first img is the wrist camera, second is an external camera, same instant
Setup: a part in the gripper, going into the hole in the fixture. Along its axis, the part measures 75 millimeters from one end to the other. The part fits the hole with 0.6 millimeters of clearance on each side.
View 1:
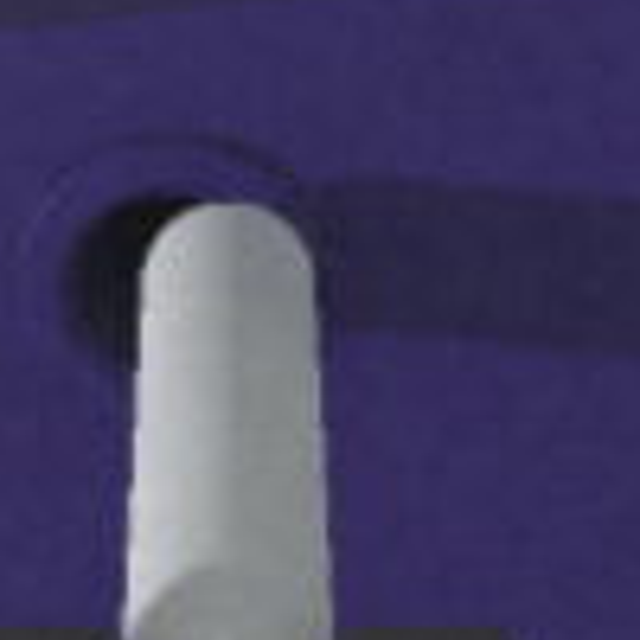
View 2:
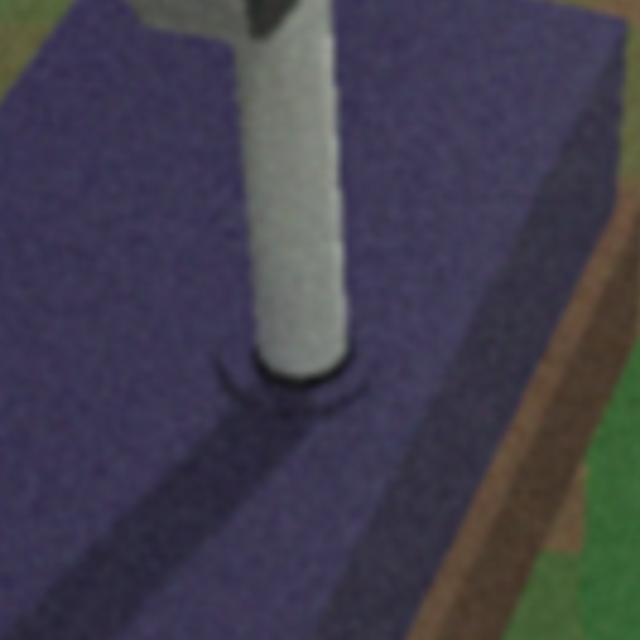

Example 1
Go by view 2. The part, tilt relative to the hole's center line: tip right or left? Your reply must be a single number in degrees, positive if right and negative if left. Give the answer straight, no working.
0
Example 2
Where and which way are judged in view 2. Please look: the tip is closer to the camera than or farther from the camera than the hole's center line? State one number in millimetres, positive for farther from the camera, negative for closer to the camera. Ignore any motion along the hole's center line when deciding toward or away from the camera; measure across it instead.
-3.4
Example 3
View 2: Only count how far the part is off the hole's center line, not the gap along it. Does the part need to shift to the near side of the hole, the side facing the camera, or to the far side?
far
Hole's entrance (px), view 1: (170, 291)
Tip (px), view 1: (229, 283)
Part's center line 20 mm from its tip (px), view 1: (229, 476)
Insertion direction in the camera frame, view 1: [0.00, -0.18, 0.98]
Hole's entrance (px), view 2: (298, 351)
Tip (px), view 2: (301, 344)
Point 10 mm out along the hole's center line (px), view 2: (293, 269)
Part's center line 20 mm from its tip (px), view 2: (291, 171)
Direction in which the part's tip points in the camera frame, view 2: [-0.04, 0.64, 0.77]
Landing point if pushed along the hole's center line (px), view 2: (304, 377)
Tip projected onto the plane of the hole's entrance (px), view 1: (229, 248)
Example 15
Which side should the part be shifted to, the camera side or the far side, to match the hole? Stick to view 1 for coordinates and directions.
The far side, 2.2 mm.
